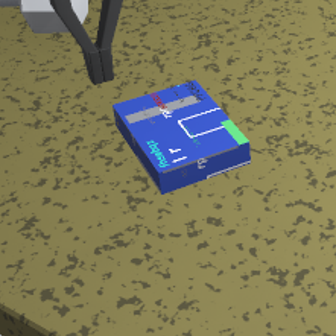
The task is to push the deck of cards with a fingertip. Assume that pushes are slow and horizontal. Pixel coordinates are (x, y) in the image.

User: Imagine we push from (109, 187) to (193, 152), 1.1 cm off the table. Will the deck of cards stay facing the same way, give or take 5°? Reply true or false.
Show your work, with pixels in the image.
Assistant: In the image, it goes mostly right.
The center of mass is at (179, 133).
The push's line passes below the center of mass.
Pushing right, below the center of mass, turns it counterclockwise.
Answer: false
